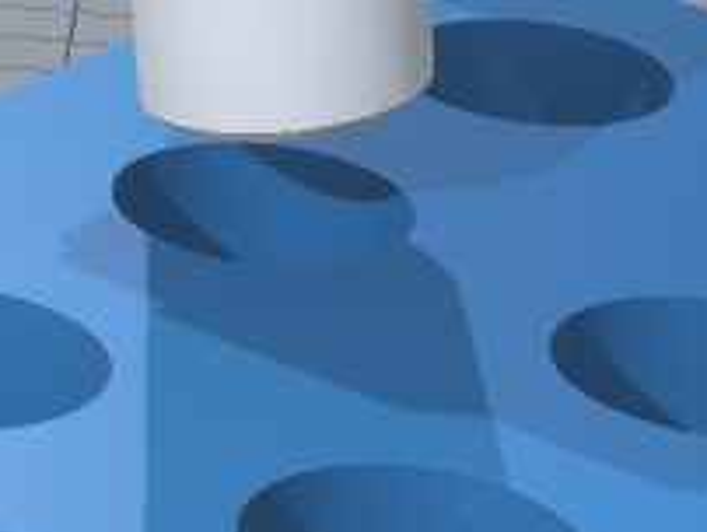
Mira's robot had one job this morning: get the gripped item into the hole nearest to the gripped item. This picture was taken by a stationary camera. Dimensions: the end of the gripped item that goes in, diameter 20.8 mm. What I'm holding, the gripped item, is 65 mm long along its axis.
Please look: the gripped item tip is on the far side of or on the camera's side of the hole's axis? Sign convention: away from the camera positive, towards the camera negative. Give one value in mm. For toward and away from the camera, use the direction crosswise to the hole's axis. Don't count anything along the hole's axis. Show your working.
Bottom at (286,95), hole at (263,202)
Gap along the axis ≈ 8.1 mm
Pushed straight in, it lands at (273,200)
Its miss has a component of 2.8 px away from the camera
Scale that way ≈ 5.5 px/mm
Offset = 2.8 / 5.5 = 0.5 mm
So: 0.5
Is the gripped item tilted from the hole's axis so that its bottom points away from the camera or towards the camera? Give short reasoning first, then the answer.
If it were straight, the gripped item would be seen about 68° from end-on
It's seen about 71° from end-on
Its back end leans 71 - 68 = 3° away from the camera, so its bottom points towards the camera
So: Towards
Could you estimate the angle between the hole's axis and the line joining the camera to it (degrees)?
67 degrees
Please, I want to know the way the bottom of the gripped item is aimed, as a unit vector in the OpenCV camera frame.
[0.14, 0.87, 0.47]
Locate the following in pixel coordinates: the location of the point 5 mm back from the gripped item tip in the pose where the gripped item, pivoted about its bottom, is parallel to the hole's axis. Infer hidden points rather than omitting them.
(295,28)
